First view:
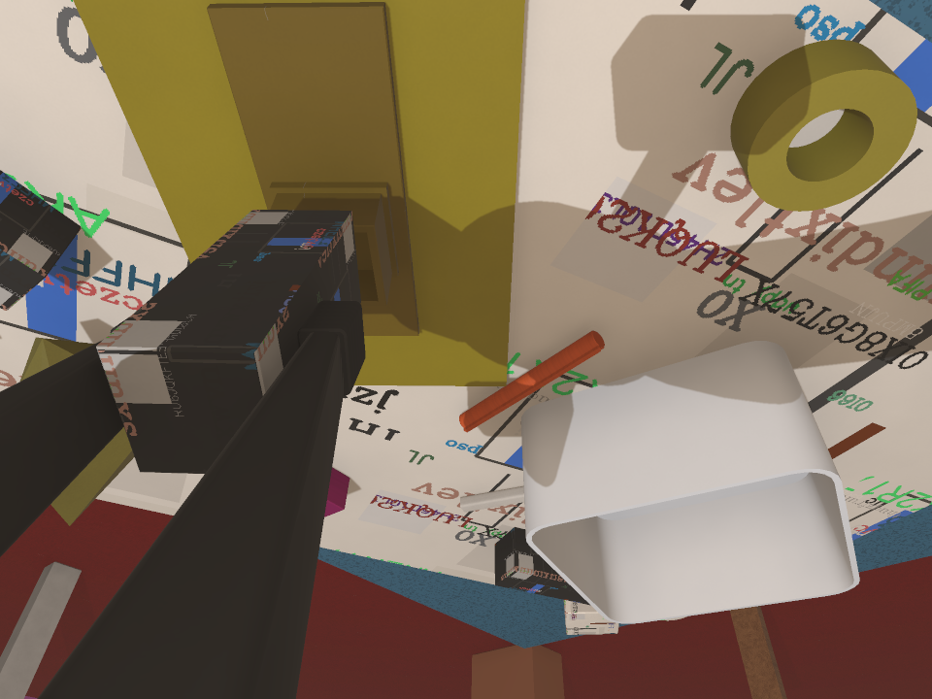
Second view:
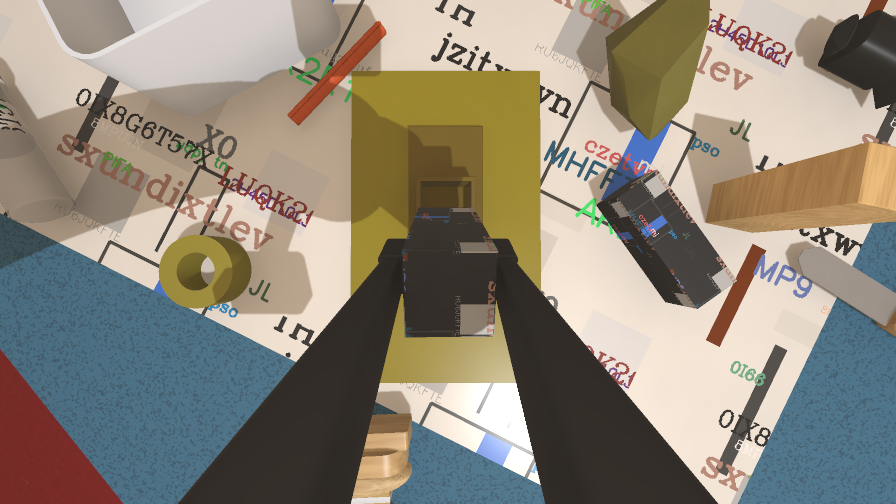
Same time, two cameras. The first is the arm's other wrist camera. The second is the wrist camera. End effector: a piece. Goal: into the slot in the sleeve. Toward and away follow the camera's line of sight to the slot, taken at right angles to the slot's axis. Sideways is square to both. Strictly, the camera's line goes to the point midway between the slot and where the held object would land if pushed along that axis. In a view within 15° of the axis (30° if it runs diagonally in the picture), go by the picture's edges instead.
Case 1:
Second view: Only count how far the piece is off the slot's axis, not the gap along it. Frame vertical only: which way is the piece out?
Toward the bottom
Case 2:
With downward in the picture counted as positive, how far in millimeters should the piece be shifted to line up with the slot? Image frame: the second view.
-17.1 mm
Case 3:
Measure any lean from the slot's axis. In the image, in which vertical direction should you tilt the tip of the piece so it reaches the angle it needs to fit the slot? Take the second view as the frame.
Down
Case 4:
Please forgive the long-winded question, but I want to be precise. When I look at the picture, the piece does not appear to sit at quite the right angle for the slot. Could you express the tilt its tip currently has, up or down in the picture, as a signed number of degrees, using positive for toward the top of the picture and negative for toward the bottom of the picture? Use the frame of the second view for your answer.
+17.8°
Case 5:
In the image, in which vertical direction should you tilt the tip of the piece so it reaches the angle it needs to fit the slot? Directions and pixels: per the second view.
Down
